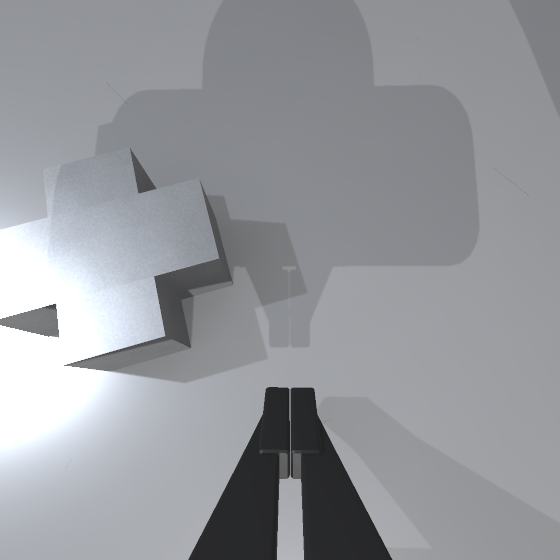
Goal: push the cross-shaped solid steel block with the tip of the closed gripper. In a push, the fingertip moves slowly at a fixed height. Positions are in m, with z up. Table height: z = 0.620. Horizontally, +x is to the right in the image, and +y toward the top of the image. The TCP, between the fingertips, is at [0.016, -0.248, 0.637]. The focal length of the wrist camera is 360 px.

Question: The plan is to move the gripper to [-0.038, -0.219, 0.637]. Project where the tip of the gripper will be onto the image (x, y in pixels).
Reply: [124, 306]

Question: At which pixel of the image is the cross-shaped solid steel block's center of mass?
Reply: [119, 261]

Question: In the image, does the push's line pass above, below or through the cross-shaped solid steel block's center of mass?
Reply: Below it

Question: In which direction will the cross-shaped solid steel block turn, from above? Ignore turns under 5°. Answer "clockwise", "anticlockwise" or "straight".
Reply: clockwise

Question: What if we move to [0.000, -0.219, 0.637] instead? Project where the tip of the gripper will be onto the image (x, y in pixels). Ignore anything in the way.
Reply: [240, 304]

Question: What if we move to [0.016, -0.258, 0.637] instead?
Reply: [290, 436]

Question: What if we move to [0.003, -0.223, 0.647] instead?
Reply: [243, 310]
